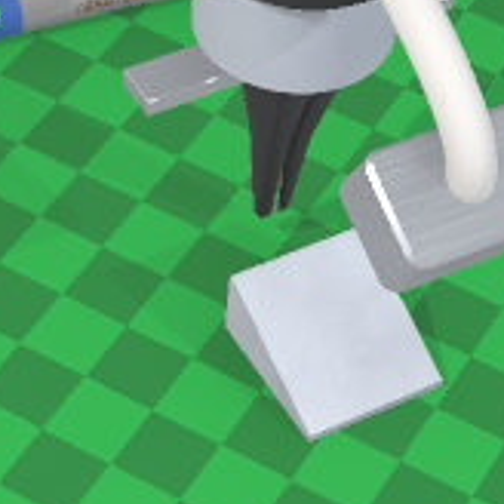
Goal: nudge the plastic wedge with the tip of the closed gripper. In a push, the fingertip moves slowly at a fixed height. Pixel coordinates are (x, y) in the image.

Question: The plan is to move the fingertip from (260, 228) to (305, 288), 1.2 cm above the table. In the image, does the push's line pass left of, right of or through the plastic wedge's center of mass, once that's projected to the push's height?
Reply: Through it

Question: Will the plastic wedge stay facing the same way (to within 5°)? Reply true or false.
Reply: true
